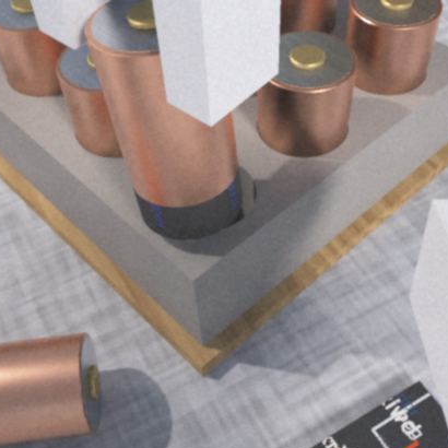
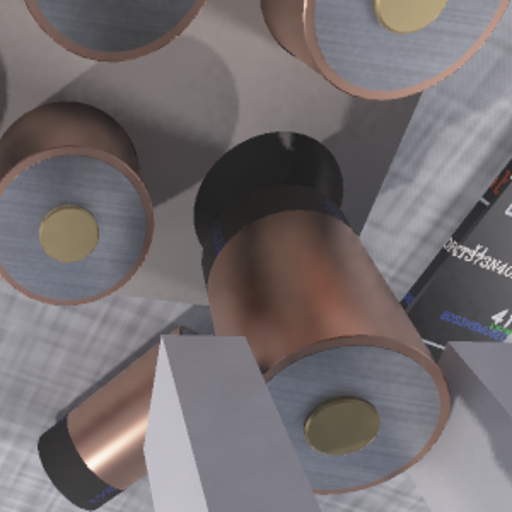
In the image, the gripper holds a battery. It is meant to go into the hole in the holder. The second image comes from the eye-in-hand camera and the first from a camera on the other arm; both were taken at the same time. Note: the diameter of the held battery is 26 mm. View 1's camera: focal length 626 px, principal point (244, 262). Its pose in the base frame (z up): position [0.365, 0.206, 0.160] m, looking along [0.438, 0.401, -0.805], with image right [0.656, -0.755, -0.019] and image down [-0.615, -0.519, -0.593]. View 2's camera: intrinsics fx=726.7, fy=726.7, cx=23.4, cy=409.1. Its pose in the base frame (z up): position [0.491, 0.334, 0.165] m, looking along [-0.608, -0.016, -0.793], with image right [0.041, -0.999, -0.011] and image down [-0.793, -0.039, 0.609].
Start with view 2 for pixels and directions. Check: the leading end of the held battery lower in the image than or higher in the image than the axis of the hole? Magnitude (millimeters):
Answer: 7 mm lower

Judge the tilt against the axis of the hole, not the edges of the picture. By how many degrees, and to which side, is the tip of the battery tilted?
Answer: 5° to the right

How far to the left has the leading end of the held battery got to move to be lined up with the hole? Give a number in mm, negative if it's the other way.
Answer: 2

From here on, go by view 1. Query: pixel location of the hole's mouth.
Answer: (206, 192)

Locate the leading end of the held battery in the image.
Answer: (191, 202)

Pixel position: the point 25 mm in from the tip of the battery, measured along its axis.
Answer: (174, 122)

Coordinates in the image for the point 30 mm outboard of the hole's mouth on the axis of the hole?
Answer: (197, 102)

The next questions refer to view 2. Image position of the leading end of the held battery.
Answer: (274, 253)

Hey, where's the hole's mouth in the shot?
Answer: (267, 206)

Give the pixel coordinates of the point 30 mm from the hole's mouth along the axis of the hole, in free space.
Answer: (319, 285)

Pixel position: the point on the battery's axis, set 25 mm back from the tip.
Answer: (301, 323)

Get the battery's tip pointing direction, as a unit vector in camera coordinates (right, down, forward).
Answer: [0.10, -0.60, 0.79]

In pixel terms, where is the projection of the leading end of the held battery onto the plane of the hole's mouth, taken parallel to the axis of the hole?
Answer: (268, 244)

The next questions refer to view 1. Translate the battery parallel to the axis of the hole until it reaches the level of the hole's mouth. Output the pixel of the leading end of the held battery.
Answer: (193, 212)
